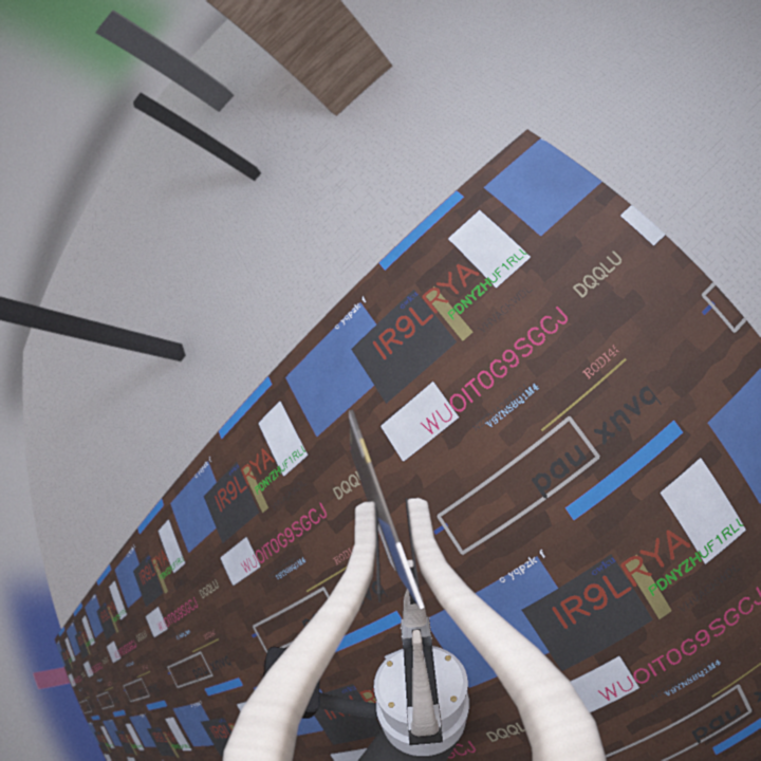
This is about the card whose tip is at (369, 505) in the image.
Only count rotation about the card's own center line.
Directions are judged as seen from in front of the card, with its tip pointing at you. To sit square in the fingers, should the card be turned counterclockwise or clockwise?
counterclockwise

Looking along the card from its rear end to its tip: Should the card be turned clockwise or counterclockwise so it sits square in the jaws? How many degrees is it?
clockwise, 15.0°

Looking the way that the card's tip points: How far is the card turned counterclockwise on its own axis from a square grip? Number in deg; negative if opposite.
15.0

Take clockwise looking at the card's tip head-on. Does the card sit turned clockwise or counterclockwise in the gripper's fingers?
clockwise
